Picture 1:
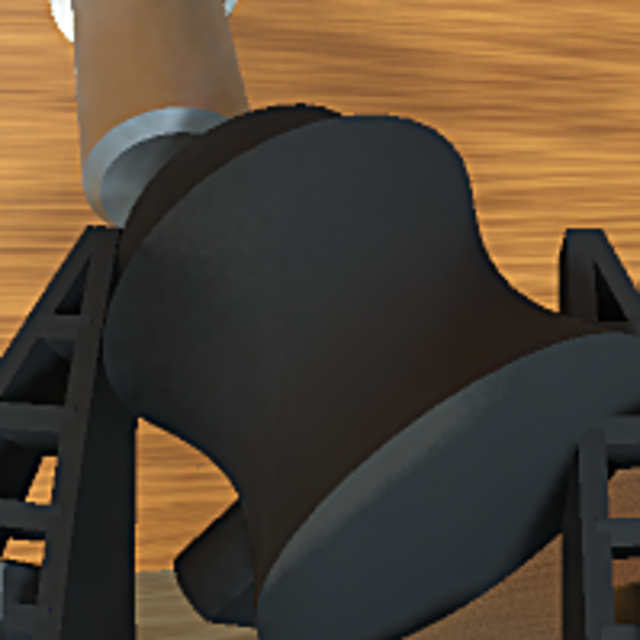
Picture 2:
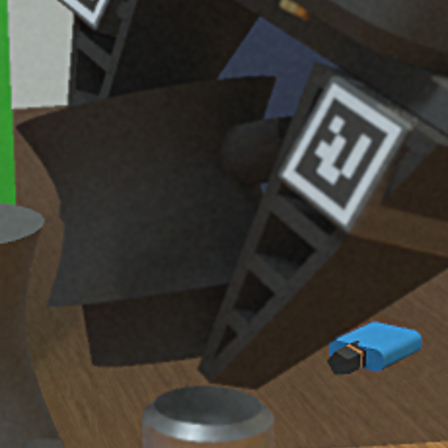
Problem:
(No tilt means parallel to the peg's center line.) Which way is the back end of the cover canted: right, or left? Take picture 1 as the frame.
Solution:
It's canted right.
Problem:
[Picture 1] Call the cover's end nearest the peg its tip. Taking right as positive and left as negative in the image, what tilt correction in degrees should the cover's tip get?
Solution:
17°
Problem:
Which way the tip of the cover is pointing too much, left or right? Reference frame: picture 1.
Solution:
It points too much to the left.
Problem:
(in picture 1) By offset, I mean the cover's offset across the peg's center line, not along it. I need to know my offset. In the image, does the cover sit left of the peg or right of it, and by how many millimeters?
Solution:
Right of it, 7.9 mm
